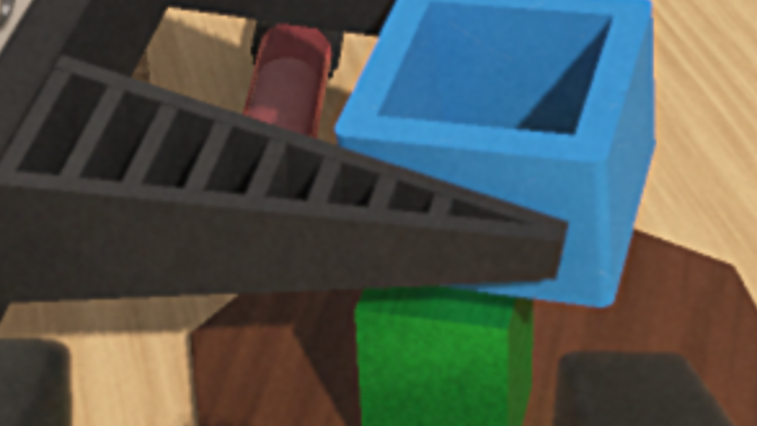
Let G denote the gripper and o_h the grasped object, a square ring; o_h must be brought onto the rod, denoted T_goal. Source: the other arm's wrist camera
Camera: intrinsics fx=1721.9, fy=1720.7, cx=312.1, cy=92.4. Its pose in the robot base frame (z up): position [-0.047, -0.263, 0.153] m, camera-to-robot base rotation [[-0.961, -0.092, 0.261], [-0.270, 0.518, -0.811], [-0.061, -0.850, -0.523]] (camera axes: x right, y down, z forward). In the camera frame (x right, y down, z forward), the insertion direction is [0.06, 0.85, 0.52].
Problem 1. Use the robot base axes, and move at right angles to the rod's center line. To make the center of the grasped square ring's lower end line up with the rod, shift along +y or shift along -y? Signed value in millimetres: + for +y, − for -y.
2.7
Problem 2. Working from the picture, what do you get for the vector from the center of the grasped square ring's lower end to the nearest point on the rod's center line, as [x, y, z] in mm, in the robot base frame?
[7.2, 2.7, 0.0]
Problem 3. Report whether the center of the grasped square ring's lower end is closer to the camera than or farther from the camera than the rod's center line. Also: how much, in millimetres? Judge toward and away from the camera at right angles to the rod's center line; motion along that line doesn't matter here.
Farther, 1.3 mm
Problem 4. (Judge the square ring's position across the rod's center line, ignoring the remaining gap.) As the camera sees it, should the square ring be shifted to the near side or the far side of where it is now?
the near side
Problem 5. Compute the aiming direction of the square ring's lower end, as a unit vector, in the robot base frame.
[-0.05, -0.12, -0.99]
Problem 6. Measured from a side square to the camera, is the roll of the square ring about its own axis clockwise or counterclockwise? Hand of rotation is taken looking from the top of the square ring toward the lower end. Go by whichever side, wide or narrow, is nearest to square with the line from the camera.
Clockwise
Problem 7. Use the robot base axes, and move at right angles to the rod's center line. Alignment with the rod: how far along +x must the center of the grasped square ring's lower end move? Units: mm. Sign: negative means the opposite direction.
7.2
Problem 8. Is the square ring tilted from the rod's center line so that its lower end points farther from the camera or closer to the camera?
Farther
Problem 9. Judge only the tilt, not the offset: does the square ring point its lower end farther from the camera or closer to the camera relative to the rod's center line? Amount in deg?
Farther, 6°
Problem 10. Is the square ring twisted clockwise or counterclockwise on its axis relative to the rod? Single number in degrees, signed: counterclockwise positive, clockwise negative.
-3
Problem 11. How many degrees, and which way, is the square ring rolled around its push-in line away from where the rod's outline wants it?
3° clockwise.
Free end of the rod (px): (446, 272)
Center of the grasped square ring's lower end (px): (510, 206)
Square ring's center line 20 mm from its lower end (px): (498, 69)
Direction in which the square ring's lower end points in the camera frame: [0.14, 0.79, 0.60]
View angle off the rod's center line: 52°
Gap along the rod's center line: 8.7 mm
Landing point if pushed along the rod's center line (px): (510, 265)
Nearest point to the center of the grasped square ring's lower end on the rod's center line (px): (445, 212)
